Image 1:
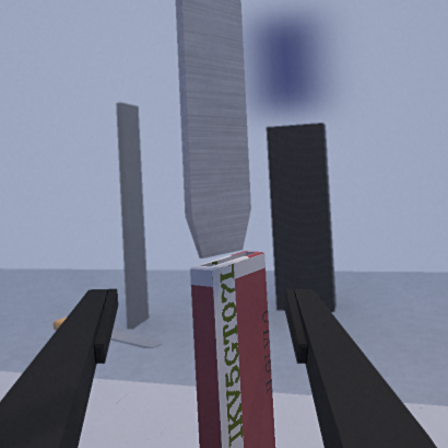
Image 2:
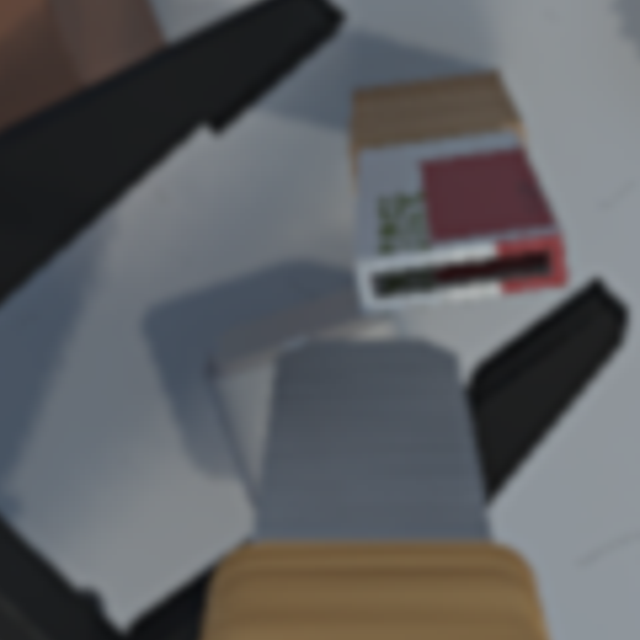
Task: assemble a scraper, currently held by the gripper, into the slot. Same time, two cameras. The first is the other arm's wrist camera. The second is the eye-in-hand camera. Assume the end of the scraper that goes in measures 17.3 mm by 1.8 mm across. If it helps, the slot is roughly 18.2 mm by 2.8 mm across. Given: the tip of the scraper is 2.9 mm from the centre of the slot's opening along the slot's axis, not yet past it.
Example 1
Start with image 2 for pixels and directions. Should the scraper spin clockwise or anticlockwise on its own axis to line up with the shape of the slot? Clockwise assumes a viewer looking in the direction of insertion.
Anticlockwise

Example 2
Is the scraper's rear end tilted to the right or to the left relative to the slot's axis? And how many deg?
0 degrees

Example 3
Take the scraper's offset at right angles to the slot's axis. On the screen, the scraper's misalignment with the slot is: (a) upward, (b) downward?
(b) downward

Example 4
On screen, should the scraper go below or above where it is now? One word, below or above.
above

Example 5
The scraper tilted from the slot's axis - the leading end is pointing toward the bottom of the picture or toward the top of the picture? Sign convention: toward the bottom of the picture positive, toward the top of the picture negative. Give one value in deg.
0
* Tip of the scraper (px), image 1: [221, 253]
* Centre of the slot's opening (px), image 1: [229, 258]
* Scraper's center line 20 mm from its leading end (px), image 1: [217, 150]
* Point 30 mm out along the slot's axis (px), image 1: [221, 119]
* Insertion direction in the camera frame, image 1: [0.05, 1.00, -0.03]
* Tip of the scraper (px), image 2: [366, 343]
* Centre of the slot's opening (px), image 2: [461, 274]
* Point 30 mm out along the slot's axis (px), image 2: [475, 343]
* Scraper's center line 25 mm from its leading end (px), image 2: [368, 410]
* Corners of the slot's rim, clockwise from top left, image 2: [369, 272], [550, 248], [554, 275], [373, 299]
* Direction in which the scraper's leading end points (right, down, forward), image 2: [-0.01, -0.15, 0.99]
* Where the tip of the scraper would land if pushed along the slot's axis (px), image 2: [366, 336]
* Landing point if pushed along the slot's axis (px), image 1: [222, 269]

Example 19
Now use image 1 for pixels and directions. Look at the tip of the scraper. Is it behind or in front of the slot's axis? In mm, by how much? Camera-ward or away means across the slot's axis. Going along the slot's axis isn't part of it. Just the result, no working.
11.4 mm in front

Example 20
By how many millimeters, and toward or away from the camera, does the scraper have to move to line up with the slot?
11.4 mm away from the camera.
